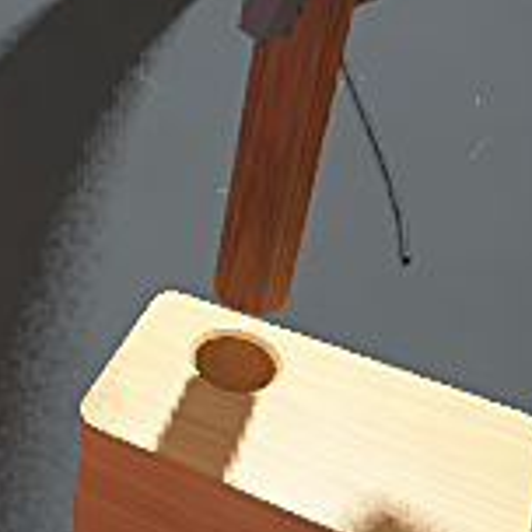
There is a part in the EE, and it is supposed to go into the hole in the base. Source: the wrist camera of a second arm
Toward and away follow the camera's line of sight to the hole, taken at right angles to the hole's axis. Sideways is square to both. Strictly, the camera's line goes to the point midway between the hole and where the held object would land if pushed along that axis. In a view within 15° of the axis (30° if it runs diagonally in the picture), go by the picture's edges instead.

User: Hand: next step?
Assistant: It's lined up and straight, so guide it straight in.
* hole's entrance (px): [235, 359]
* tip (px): [250, 289]
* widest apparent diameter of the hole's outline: 84 px
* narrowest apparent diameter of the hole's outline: 55 px
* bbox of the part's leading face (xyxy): [213, 267, 287, 314]
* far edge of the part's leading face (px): [254, 268]
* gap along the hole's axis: 21.5 mm
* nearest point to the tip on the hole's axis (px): [249, 289]
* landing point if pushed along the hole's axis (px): [236, 360]
